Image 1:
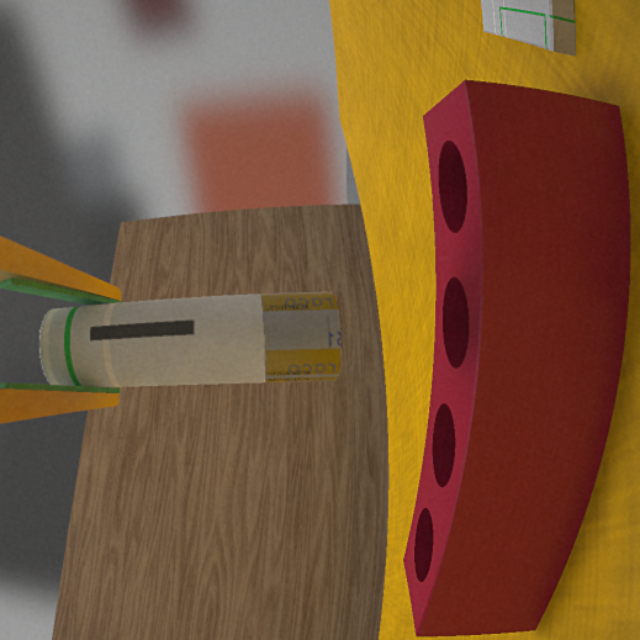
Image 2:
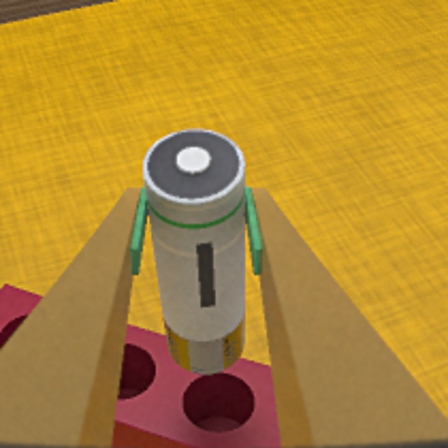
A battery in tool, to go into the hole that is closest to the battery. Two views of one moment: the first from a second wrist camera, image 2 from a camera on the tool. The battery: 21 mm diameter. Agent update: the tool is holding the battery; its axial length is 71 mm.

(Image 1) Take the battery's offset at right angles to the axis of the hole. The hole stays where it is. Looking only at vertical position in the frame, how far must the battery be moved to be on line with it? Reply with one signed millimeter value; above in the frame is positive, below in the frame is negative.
+3.4 mm

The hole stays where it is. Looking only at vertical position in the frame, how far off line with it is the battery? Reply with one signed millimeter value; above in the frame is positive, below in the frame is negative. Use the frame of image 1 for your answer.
-3.4 mm

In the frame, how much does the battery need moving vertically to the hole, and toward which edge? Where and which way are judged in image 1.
3.4 mm, toward the top edge

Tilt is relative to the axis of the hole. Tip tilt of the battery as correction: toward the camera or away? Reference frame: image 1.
As correction, the tip should be tilted 6° toward the camera.

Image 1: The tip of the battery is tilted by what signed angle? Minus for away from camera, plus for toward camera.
-6°
